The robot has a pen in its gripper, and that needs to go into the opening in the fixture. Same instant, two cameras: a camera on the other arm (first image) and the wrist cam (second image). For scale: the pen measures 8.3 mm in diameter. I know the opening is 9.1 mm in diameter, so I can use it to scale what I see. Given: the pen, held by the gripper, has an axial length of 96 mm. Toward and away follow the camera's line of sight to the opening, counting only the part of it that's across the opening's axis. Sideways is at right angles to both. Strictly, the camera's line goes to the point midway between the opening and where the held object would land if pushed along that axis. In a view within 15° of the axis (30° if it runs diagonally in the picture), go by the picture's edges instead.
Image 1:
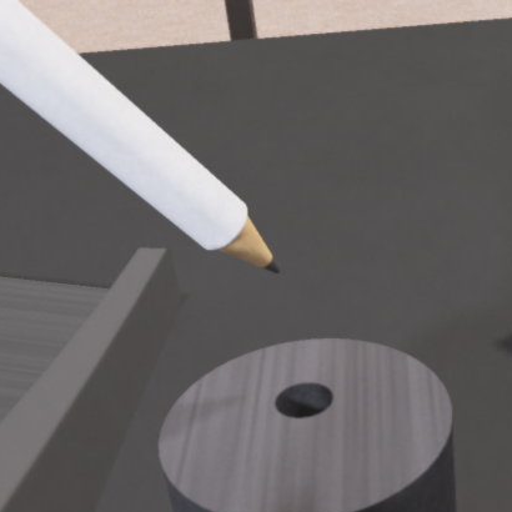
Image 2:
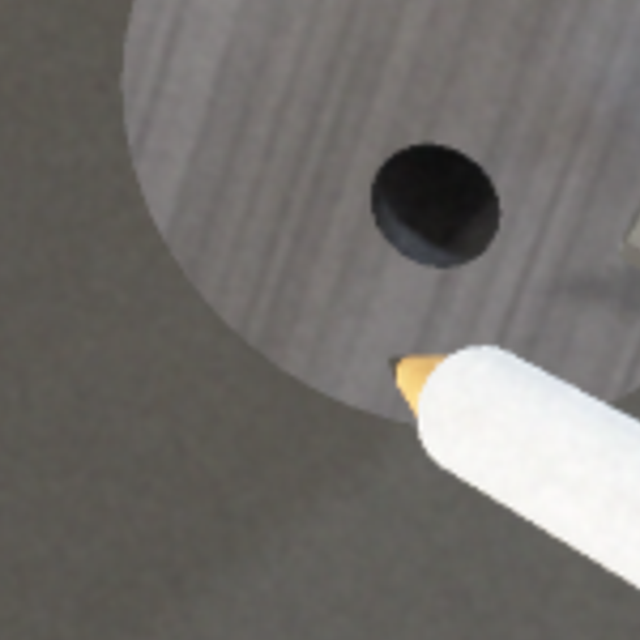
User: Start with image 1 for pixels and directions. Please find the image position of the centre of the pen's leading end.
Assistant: (278, 271)

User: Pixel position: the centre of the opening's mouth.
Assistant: (304, 399)

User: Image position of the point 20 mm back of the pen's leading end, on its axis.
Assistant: (184, 191)

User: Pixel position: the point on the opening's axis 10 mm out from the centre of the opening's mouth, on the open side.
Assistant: (296, 347)

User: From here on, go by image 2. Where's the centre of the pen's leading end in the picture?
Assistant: (393, 362)

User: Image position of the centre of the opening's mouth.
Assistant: (435, 206)

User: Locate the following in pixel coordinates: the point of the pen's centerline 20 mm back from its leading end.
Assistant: (539, 446)

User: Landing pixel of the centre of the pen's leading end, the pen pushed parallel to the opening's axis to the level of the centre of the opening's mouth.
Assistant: (441, 253)

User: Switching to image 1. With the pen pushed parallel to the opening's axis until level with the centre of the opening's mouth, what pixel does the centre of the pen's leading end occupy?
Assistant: (295, 388)

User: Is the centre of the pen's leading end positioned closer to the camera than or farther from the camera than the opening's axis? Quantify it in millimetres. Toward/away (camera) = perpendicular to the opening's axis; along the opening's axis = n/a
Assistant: 3.3 mm farther

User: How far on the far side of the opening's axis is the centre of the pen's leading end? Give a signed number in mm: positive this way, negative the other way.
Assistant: 3.3

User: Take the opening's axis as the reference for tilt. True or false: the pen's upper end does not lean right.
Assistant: true

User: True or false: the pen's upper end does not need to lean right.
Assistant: false

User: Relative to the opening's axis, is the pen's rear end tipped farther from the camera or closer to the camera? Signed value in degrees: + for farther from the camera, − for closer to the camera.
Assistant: -14.7

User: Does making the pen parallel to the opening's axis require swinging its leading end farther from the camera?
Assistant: no
